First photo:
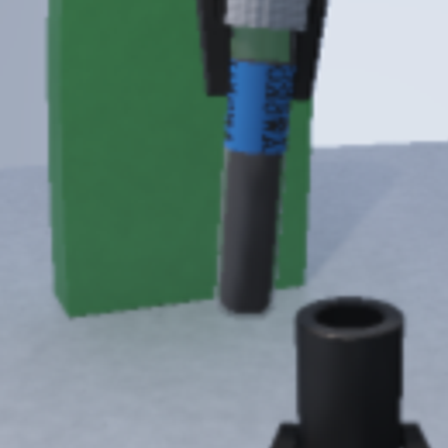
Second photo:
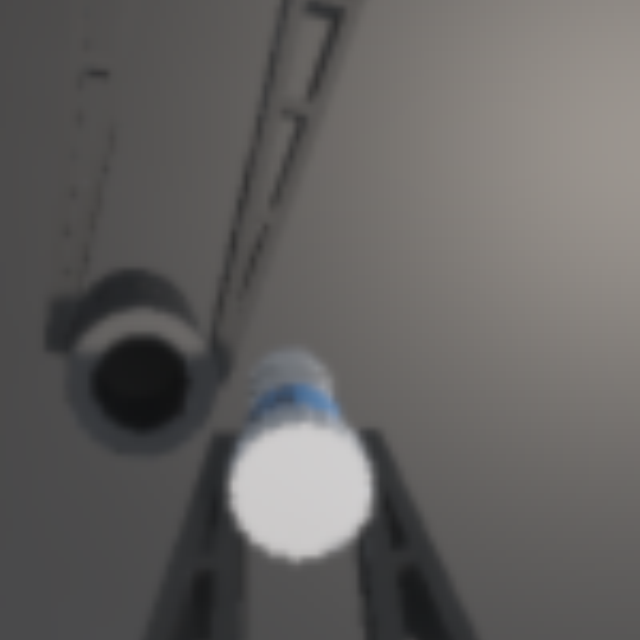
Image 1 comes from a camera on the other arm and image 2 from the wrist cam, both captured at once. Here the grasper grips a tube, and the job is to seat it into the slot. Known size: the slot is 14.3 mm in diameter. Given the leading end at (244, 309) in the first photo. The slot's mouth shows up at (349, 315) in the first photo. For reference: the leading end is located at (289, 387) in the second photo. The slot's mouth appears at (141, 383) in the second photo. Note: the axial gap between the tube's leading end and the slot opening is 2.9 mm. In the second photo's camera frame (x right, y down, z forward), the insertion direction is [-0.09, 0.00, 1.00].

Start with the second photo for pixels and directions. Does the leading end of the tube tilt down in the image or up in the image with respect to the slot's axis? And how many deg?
0 degrees
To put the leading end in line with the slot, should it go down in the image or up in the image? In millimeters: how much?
up, 0.3 mm
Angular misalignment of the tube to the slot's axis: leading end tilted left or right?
right
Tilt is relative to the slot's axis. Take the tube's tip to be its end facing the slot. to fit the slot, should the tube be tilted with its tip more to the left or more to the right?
left
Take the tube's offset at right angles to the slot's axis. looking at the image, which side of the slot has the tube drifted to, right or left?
right
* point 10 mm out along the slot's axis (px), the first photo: (349, 268)
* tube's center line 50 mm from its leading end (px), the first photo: (263, 53)
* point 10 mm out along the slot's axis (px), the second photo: (143, 395)
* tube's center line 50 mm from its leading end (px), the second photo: (297, 459)
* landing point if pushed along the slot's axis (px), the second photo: (287, 383)
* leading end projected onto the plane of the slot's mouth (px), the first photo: (245, 323)
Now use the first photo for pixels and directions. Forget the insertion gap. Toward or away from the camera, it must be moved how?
Away from the camera
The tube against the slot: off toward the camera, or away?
toward the camera
